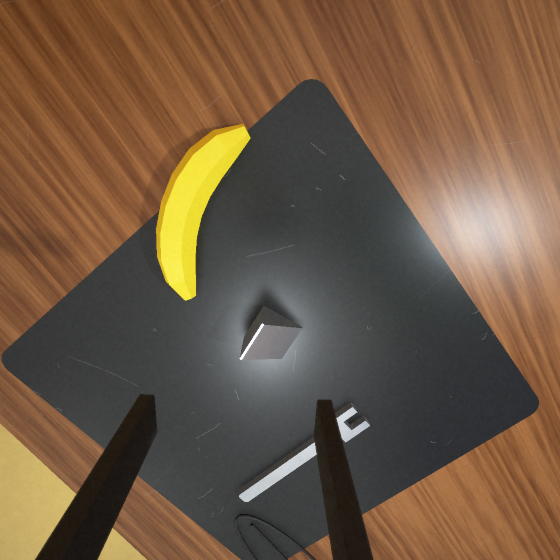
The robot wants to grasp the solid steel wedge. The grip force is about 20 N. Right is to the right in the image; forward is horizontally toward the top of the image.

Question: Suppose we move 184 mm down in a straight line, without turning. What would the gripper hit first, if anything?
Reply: Nothing
